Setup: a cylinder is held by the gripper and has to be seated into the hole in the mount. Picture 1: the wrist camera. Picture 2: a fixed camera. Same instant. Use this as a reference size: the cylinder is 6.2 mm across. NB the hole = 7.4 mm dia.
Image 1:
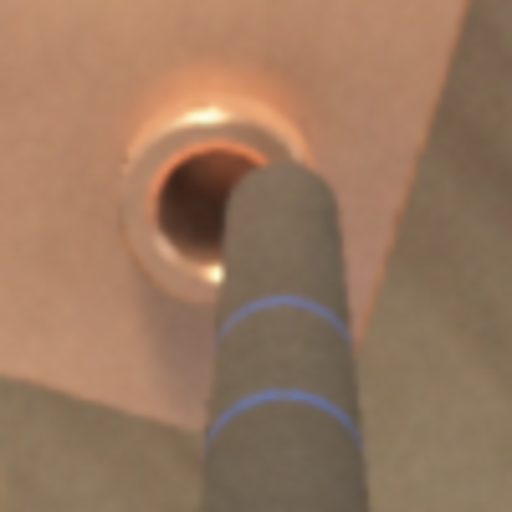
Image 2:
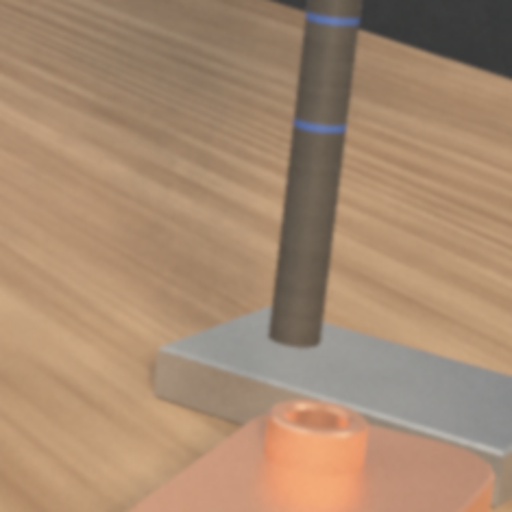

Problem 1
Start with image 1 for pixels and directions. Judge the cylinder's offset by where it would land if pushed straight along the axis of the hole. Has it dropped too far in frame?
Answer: No

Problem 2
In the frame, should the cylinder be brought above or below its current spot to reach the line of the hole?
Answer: Below

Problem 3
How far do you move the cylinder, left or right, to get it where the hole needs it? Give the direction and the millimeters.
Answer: 3.7 mm left

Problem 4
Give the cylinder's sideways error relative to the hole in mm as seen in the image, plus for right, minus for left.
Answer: +3.7 mm

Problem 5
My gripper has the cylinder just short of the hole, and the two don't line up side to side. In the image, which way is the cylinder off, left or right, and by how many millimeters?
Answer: Right, 3.7 mm
